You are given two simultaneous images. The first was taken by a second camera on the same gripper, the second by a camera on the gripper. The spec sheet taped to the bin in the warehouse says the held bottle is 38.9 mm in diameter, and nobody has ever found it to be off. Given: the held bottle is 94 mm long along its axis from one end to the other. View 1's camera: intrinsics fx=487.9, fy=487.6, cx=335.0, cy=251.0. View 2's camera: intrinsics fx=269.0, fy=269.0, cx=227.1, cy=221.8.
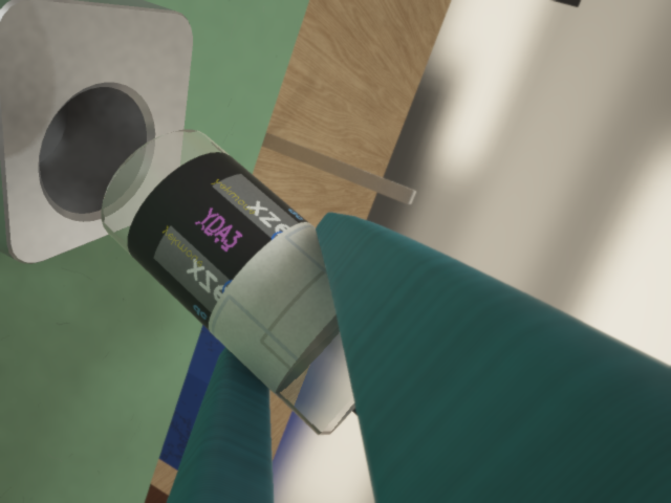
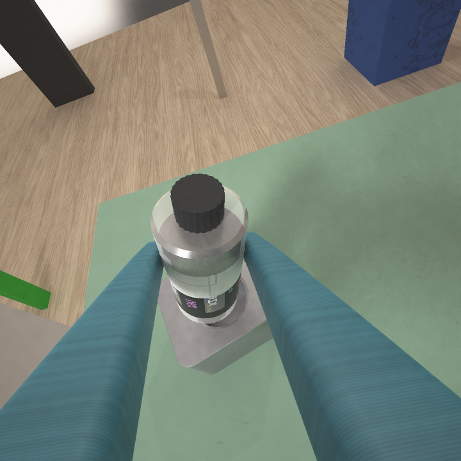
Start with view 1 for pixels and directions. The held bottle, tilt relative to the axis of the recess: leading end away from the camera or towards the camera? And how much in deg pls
Towards, 3 degrees
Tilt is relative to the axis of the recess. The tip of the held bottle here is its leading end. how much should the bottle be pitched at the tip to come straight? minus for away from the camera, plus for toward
-3°
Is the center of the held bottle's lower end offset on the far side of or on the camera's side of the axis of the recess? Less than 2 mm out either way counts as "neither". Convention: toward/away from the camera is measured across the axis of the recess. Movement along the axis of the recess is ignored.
Camera's side
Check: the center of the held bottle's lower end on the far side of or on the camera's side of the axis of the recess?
Camera's side
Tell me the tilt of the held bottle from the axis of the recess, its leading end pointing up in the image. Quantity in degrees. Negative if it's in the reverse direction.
16
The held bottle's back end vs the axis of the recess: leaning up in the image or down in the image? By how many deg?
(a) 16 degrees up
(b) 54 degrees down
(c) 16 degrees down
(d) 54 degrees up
c
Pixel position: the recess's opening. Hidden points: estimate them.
(104, 155)
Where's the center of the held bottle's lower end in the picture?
(157, 182)
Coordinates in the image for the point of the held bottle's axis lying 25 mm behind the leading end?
(218, 237)
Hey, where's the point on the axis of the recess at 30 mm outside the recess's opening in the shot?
(181, 189)
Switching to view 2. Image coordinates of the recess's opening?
(218, 296)
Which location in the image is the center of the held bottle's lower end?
(207, 293)
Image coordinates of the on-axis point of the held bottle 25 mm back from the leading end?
(205, 276)
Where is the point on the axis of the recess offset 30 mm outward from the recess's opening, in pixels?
(205, 281)
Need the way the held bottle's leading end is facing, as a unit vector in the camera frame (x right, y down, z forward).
[-0.02, 0.60, 0.80]
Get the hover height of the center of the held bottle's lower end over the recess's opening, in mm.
26.2 mm
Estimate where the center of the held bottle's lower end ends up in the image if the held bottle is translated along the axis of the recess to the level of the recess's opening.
(219, 305)
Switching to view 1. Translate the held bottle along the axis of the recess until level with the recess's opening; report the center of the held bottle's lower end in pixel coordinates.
(88, 151)
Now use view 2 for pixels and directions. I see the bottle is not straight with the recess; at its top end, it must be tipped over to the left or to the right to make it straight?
It must be tipped to the left.
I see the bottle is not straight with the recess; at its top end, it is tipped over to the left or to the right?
It is tipped to the right.
